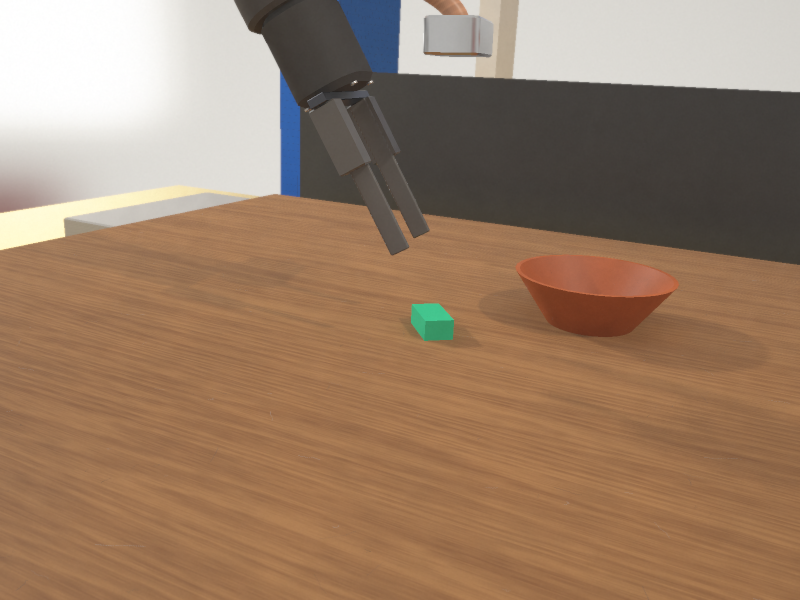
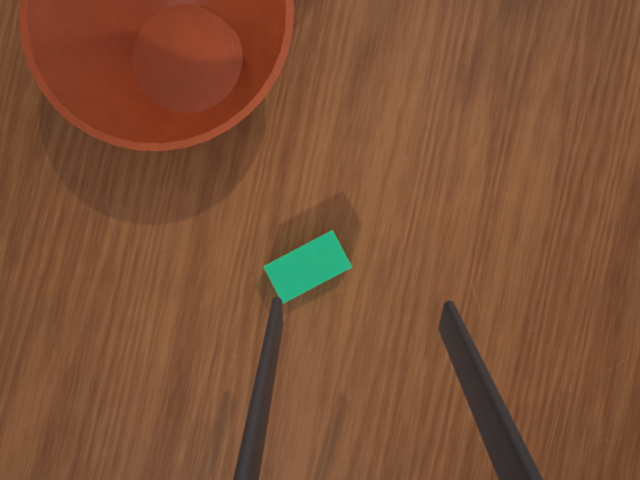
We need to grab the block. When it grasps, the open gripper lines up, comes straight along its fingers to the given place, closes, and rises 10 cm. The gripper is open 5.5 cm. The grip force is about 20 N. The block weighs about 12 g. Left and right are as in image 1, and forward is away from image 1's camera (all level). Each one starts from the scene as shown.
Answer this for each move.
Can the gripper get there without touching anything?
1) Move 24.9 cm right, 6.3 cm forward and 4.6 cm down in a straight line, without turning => No
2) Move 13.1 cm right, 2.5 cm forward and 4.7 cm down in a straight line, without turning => No
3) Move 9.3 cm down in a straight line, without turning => No
